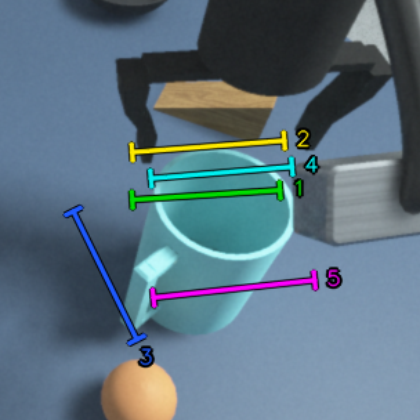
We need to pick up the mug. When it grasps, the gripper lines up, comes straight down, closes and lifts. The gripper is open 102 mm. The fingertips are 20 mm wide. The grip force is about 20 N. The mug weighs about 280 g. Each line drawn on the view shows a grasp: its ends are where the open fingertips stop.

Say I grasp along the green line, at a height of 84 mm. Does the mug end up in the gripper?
Yes
